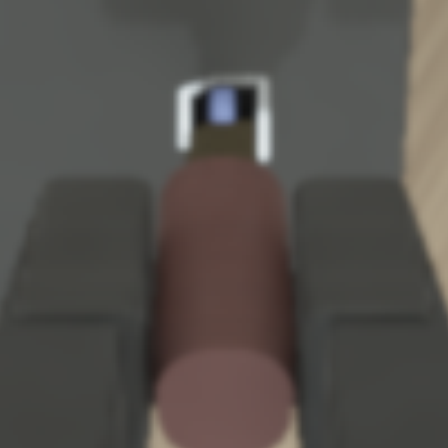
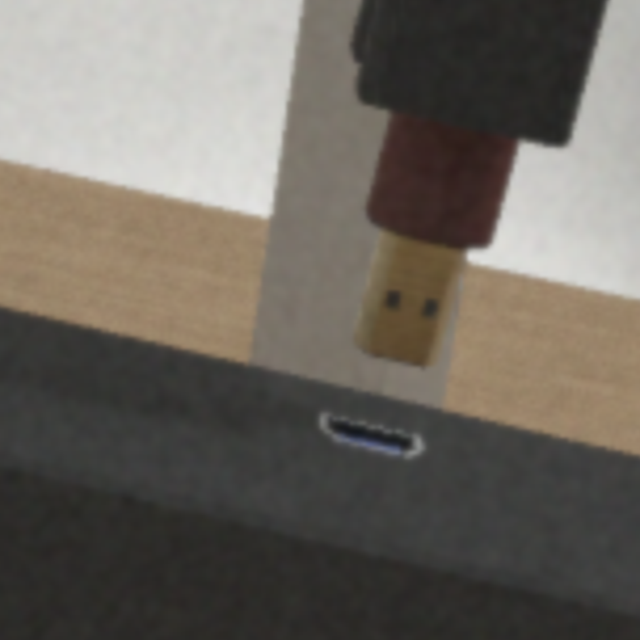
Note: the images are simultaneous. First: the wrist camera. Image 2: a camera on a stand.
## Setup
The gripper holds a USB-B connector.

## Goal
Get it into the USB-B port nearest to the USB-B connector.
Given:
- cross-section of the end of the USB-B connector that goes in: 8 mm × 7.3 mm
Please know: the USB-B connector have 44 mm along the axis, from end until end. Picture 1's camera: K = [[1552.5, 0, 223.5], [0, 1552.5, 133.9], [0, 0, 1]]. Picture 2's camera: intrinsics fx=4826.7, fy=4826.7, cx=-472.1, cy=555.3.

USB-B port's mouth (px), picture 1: (223, 119)
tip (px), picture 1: (222, 154)
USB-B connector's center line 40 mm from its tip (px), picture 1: (224, 376)
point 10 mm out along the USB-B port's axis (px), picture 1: (224, 160)
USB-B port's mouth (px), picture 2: (371, 437)
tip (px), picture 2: (395, 353)
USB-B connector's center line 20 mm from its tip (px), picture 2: (449, 149)
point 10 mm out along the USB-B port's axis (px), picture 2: (397, 336)
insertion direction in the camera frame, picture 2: [-0.20, 0.94, 0.28]
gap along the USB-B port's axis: 8.4 mm
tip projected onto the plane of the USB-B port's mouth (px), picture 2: (372, 437)
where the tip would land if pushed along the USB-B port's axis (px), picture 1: (222, 120)
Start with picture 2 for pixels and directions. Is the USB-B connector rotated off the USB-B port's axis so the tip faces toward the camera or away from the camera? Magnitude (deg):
0°
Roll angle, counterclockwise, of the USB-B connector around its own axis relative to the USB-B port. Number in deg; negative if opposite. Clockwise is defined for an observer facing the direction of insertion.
0
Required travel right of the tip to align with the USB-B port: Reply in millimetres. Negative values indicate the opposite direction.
-0.2
